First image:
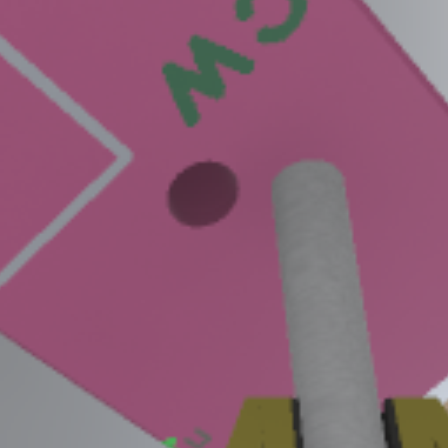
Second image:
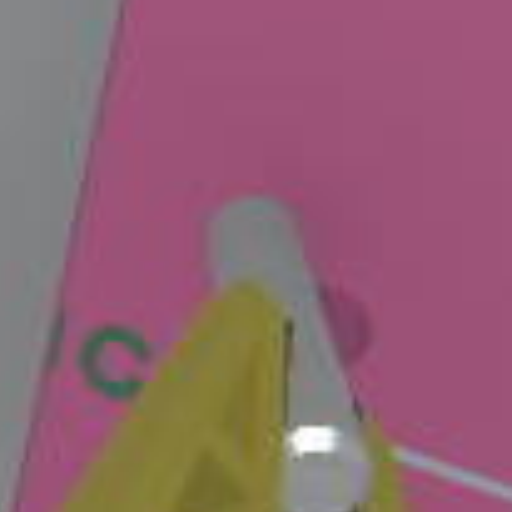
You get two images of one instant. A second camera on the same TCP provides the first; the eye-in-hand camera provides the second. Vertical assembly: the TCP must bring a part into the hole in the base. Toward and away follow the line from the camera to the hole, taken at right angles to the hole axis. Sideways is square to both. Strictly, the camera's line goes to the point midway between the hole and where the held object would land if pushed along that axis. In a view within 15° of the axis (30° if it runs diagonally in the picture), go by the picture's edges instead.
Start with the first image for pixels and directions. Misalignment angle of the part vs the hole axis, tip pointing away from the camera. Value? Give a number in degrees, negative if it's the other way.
-8.9
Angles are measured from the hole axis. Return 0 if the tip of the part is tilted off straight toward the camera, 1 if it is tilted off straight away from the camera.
0
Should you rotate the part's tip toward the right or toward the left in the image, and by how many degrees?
Toward the left, 17.4°
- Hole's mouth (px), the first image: (203, 194)
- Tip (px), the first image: (306, 178)
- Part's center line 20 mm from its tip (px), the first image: (323, 305)
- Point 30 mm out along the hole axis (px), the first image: (277, 338)
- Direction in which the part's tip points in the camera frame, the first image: [-0.05, -0.86, 0.51]
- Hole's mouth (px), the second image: (328, 328)
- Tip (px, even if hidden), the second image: (249, 232)
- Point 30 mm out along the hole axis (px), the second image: (262, 465)
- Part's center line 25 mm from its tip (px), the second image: (278, 340)
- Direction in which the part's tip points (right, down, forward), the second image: [-0.13, -0.52, 0.84]
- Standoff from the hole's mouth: 1 mm
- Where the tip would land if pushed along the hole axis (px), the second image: (252, 228)
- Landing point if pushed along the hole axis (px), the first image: (303, 173)
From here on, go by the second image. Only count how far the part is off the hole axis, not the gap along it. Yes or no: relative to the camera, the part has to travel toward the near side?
No
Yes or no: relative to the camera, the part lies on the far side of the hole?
No
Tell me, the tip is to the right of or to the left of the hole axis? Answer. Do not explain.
Left
